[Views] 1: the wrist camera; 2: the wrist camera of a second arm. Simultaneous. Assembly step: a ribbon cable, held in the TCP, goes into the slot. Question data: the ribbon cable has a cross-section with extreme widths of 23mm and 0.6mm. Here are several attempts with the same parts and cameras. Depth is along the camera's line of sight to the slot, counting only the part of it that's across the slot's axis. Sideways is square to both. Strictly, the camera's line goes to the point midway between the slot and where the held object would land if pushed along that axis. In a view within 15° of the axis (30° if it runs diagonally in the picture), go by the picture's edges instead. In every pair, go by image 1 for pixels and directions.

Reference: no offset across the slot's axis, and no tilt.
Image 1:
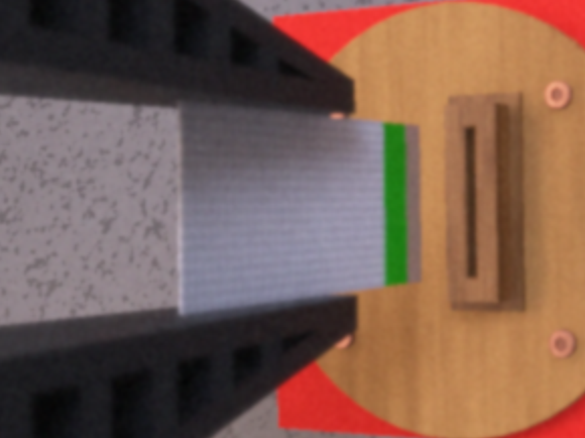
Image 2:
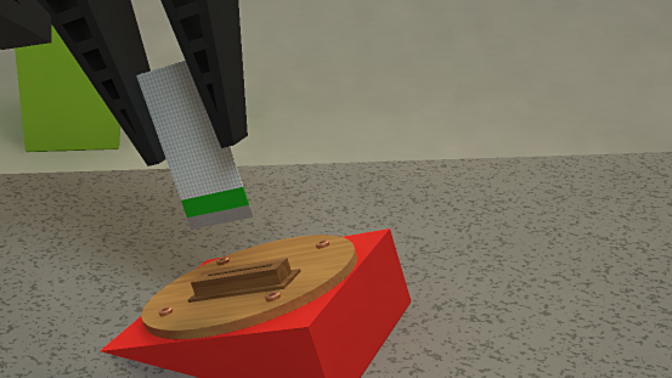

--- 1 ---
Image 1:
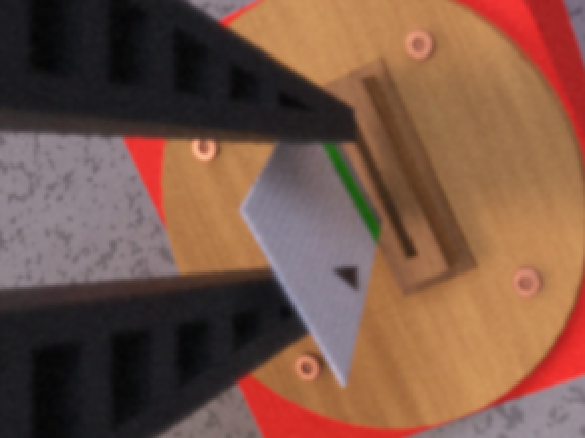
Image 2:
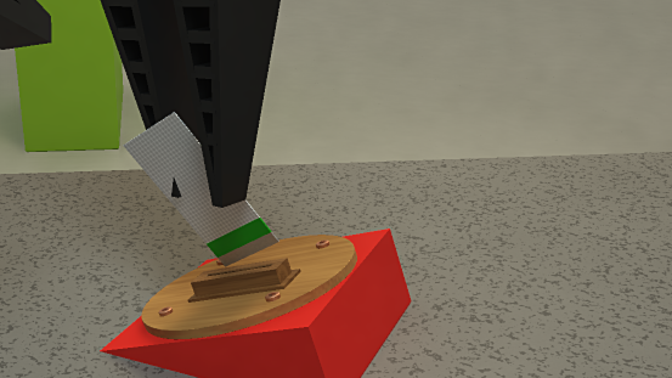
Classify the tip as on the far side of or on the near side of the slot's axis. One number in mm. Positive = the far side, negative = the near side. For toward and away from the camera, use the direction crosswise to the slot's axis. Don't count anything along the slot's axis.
1
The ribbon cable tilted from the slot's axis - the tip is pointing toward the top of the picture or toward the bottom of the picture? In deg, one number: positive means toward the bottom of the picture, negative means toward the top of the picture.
-14
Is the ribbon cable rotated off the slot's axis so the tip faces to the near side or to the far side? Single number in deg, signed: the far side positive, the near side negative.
14
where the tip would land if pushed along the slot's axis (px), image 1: [357, 150]
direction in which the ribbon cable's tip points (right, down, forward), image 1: [-0.06, -0.32, 0.95]

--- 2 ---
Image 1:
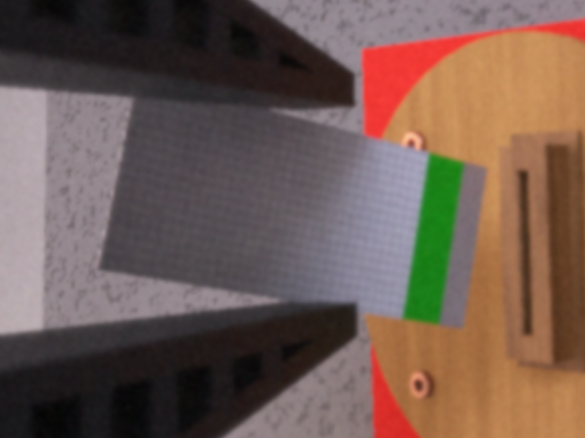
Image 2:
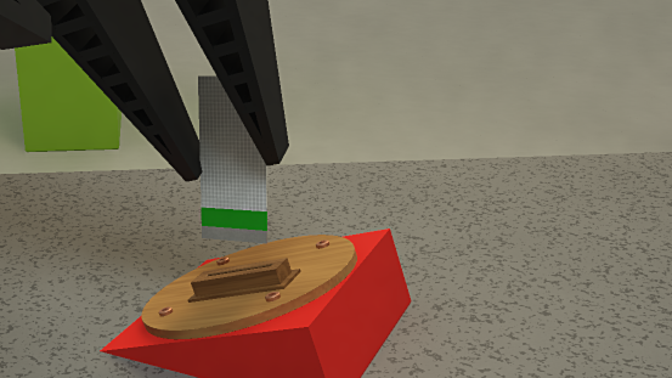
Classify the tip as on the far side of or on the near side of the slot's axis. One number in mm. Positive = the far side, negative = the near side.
1
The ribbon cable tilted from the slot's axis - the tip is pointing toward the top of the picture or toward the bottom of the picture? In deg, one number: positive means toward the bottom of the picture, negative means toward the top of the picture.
15
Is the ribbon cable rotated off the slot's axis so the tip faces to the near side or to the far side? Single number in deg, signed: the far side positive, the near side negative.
-10
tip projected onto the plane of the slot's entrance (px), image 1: [518, 243]
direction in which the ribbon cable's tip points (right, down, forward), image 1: [0.77, 0.21, 0.61]

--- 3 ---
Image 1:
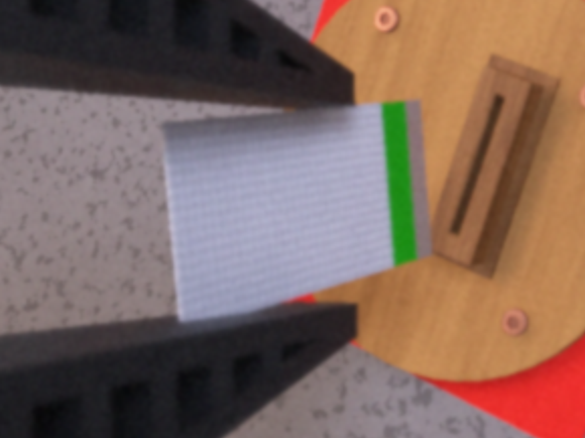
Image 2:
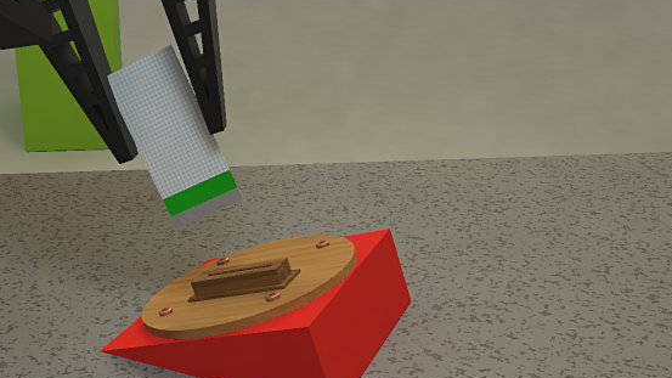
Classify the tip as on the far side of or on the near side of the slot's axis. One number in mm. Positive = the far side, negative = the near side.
-2
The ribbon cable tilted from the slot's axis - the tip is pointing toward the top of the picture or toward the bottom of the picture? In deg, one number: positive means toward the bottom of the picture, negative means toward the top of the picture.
-7
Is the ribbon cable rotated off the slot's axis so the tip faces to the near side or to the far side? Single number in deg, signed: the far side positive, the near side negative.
-2
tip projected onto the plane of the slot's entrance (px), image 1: [488, 179]
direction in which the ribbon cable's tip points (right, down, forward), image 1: [0.44, -0.11, 0.89]

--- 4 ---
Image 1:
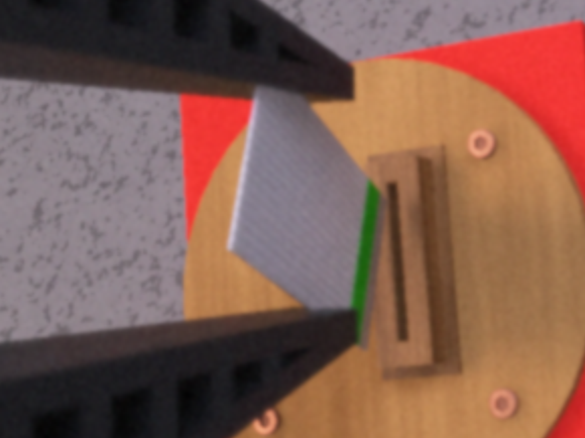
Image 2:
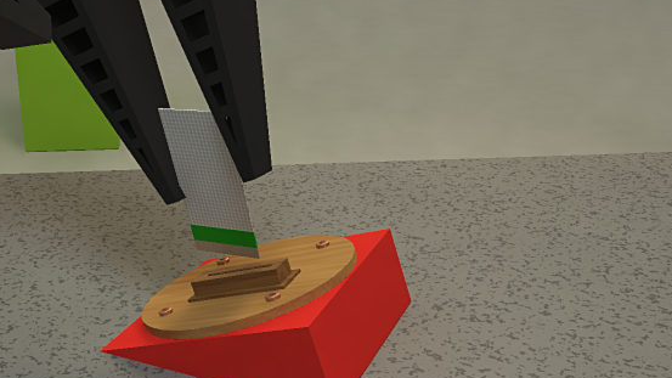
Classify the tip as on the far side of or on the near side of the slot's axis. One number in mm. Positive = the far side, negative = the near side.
0
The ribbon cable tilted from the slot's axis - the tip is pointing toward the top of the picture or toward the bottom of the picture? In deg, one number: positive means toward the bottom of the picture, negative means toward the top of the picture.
15
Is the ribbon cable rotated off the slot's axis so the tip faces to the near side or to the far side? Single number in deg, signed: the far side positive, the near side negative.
12
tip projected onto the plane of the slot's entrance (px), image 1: [394, 274]
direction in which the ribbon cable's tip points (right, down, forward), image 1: [0.13, 0.35, 0.93]

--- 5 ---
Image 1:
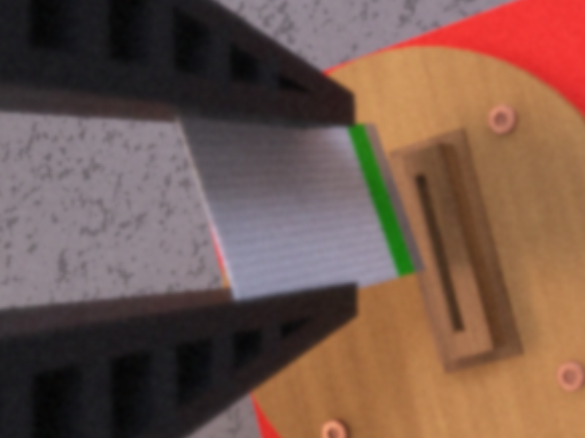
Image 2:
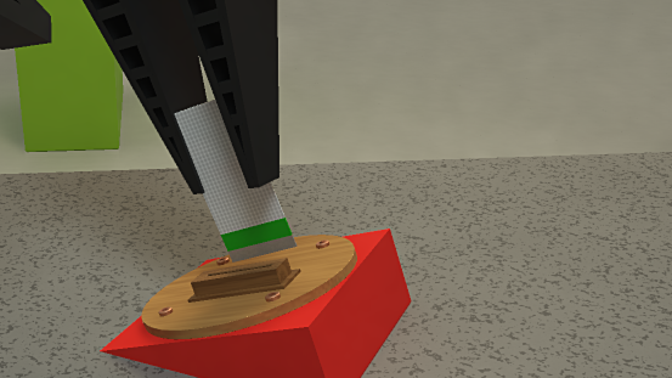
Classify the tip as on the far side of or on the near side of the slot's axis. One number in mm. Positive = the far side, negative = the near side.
4
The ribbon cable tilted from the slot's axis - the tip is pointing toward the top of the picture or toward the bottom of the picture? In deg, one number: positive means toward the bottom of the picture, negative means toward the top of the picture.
-2
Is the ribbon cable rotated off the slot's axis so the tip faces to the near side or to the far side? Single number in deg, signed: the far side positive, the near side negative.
5
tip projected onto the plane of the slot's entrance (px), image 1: [407, 196]
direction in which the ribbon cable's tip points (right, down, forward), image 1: [0.27, -0.03, 0.96]
